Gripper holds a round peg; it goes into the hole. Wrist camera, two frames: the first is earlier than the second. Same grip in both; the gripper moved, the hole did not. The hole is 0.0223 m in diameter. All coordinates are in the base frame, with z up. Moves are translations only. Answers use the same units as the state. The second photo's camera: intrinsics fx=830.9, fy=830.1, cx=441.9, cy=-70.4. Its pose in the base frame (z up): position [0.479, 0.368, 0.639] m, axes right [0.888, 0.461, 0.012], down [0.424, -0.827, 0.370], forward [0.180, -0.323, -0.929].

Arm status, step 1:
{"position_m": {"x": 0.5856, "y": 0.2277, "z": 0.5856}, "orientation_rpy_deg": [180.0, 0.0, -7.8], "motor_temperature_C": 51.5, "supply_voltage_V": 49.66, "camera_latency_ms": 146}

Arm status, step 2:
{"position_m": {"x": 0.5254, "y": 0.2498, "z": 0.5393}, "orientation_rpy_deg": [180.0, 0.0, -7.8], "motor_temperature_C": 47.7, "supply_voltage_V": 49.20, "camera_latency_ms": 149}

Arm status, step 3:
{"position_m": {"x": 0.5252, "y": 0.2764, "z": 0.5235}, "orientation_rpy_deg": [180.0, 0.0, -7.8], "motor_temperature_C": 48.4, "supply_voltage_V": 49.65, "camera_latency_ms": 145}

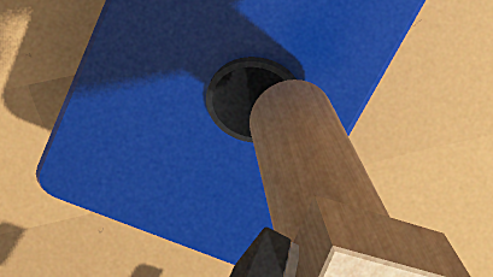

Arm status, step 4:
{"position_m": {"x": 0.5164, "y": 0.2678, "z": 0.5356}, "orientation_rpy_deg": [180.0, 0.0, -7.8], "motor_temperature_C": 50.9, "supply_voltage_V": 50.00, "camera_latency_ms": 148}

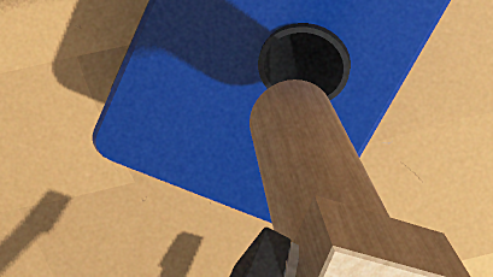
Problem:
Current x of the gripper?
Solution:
0.5164 m

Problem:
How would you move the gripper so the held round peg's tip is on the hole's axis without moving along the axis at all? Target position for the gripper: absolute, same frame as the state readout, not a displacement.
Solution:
{"x": 0.5167, "y": 0.2662, "z": 0.5356}

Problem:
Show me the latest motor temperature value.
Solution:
50.9 C
